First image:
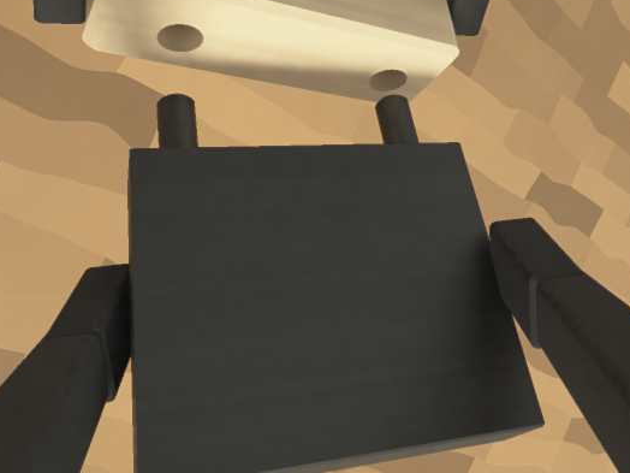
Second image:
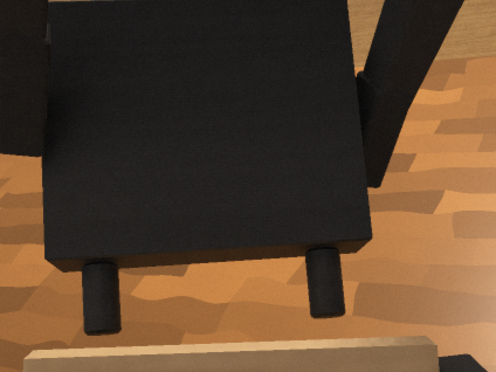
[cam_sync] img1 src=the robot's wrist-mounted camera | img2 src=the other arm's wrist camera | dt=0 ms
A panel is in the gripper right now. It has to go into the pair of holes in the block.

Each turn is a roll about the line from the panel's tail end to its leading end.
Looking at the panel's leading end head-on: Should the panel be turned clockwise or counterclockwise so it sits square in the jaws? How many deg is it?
16° clockwise
